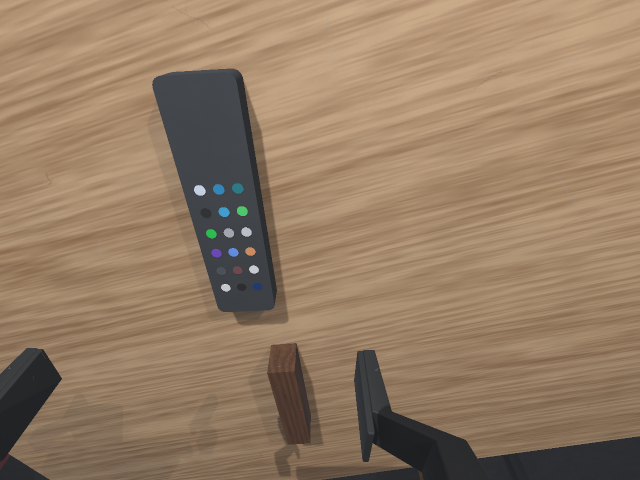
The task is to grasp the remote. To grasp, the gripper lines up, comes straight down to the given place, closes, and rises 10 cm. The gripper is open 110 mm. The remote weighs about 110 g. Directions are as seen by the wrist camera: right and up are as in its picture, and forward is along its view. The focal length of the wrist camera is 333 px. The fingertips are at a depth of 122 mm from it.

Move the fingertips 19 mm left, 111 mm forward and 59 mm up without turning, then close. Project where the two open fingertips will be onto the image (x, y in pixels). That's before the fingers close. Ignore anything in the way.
(154, 219) and (312, 221)

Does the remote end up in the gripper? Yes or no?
Yes
